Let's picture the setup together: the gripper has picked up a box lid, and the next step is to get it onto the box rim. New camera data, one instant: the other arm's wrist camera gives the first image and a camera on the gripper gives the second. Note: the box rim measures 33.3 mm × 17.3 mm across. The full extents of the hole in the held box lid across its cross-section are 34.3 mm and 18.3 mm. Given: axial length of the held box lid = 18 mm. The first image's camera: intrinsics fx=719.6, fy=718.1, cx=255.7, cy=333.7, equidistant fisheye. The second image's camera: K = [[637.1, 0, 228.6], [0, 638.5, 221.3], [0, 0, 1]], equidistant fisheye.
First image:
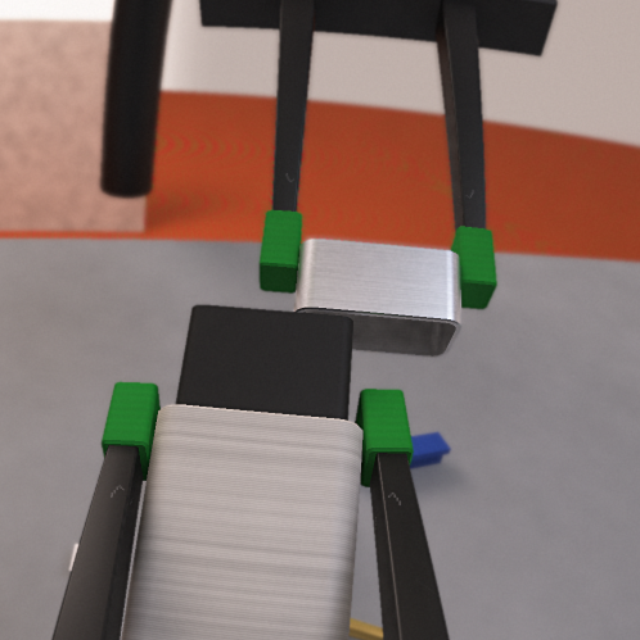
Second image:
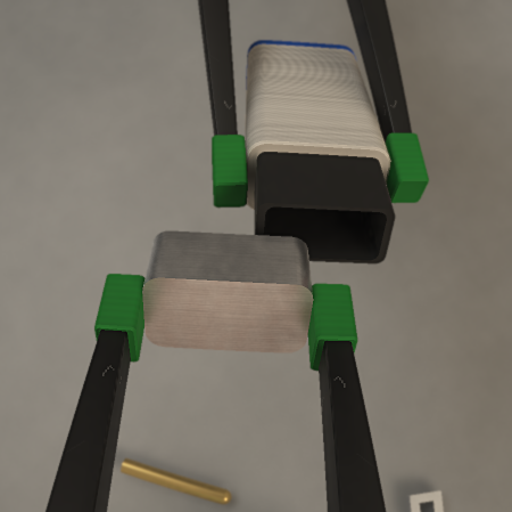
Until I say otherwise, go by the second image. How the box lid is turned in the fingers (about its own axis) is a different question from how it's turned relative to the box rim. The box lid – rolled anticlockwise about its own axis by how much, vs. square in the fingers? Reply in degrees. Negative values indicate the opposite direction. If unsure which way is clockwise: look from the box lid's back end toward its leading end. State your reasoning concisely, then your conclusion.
Across its leading end, its midline runs from (153, 264) to (305, 271)
Square in the fingers, that would run from (153, 264) to (305, 271)
So it's rolled about 0°
Final answer: 0
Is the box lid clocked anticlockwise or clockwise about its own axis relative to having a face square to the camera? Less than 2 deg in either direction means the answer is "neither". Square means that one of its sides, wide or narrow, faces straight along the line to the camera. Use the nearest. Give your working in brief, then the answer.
Across its leading end, its midline runs from (153, 264) to (305, 271)
Square to the camera, that would run from (153, 263) to (305, 272)
So it's rolled about 0°
Final answer: neither
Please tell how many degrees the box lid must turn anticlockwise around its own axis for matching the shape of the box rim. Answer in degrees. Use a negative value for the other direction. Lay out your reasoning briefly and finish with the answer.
Across its leading end, its midline runs from (153, 264) to (305, 271)
Matched to the box rim, that would run from (153, 264) to (305, 271)
So it's rolled about 0°
Final answer: 0
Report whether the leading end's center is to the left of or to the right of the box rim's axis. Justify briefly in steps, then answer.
Leading end at (229, 268), box rim at (324, 234)
Gap along the axis ≈ 5.1 mm
Pushed straight on, it lands at (230, 254)
Its miss has a component of 94.8 px to the left
Scale that way ≈ 4.09 px/mm
Offset = 94.8 / 4.09 = 23.2 mm
Final answer: Left
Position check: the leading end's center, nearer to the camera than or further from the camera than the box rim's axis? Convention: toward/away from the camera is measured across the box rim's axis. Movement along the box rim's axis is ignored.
Further
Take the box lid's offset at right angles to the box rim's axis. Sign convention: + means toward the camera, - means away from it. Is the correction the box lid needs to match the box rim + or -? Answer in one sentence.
The correction is +.
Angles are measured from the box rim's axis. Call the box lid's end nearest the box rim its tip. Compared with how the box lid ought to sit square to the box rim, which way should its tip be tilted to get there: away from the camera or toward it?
Toward it
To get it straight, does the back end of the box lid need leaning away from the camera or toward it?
Away from the camera
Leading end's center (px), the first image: (374, 334)
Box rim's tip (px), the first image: (272, 330)
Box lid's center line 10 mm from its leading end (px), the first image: (376, 295)
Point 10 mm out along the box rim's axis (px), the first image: (276, 290)
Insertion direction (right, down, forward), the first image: [-0.11, 0.88, -0.46]
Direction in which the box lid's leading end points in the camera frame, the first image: [-0.11, 0.90, -0.41]
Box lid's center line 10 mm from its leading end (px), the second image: (227, 295)
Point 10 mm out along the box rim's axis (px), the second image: (327, 262)
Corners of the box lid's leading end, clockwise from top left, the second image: (152, 229), (310, 236), (300, 303), (155, 296)
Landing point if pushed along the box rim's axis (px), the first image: (374, 355)
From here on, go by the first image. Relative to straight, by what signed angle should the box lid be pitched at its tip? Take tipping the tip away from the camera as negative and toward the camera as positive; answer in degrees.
+3°
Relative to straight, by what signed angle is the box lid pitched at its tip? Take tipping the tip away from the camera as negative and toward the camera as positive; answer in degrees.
-3°
